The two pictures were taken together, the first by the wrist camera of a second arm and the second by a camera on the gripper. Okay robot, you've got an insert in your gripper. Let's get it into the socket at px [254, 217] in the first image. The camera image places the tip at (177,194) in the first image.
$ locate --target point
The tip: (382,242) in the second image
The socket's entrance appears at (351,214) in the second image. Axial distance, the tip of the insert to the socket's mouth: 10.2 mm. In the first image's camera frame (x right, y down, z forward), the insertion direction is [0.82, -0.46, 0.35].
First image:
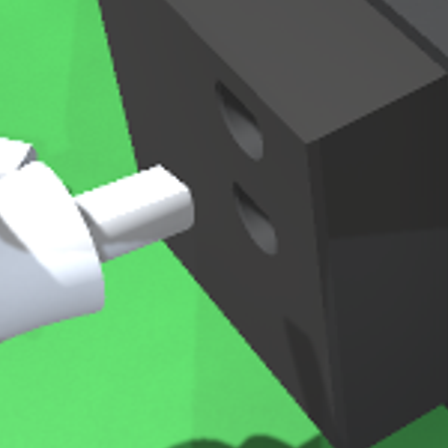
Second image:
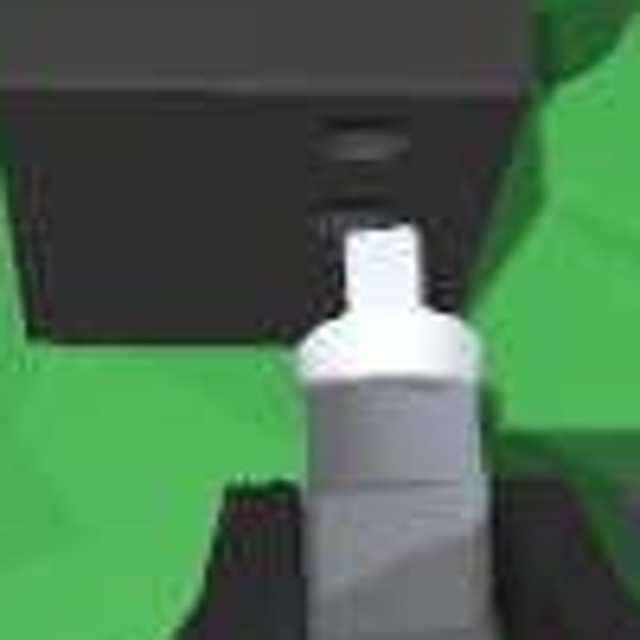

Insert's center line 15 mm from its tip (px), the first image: (58,239)
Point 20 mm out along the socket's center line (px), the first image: (113,290)
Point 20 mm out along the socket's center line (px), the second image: (355,375)
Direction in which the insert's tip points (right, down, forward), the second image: [-0.01, -0.90, 0.44]
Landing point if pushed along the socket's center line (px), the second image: (380,158)
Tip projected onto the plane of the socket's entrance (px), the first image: (252,157)
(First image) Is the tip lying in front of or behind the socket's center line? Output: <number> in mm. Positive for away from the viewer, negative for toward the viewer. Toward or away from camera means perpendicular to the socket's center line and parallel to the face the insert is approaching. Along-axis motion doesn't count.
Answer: -10.4
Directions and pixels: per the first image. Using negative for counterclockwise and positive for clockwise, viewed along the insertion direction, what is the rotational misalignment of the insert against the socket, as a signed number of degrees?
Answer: -12.7°
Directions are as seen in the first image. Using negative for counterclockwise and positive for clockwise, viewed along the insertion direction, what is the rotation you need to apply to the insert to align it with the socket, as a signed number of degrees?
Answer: +12.7°
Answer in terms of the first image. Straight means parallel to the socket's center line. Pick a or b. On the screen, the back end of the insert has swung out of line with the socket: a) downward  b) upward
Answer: b
